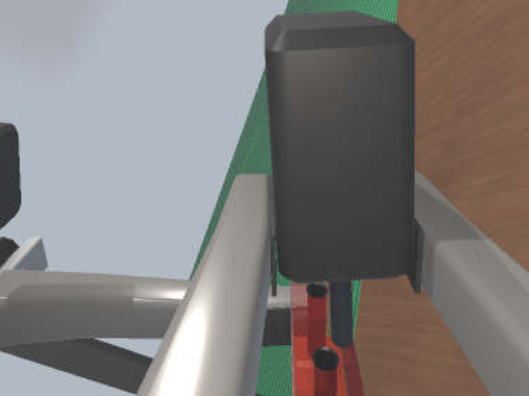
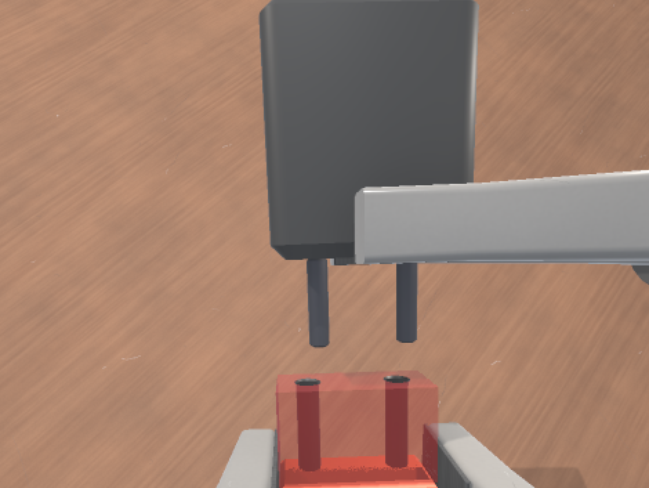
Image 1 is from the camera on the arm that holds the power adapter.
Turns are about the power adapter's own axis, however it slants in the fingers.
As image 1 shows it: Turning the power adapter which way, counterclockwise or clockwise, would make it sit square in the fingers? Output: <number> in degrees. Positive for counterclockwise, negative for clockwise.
0
